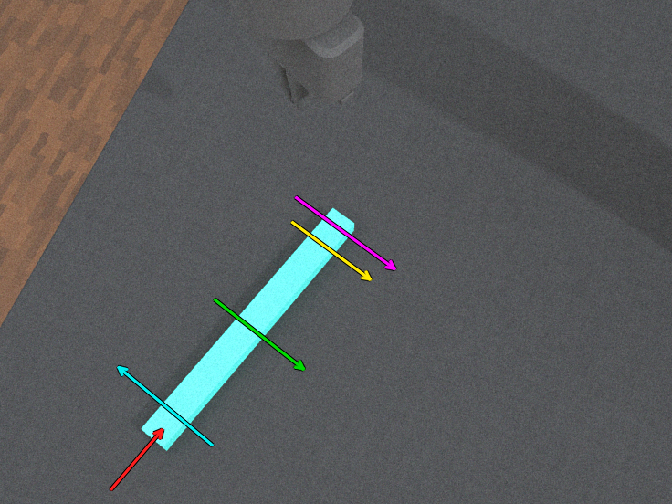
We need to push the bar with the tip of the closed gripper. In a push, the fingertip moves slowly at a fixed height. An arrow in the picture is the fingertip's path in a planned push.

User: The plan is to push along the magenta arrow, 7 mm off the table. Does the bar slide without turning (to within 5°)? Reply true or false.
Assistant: false

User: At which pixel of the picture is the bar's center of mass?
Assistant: (253, 324)

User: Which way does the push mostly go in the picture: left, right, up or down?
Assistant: right

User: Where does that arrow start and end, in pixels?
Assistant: From (296, 197) to (394, 268)
